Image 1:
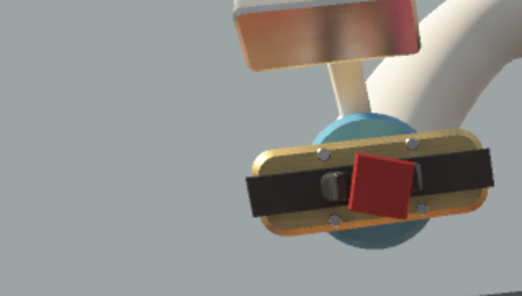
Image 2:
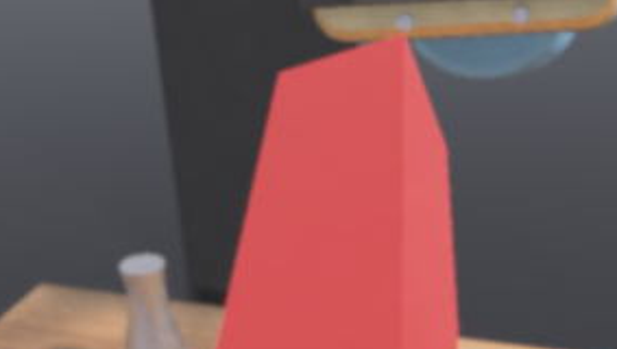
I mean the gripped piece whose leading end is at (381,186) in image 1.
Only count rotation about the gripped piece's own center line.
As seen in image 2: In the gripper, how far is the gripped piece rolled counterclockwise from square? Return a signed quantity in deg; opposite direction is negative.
17
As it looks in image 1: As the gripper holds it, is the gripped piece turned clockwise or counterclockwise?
Clockwise
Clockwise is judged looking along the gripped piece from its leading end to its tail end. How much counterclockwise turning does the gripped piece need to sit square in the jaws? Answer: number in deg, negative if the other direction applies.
17
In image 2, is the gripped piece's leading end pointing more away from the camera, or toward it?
Away
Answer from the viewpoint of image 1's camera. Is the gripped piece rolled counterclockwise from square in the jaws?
No
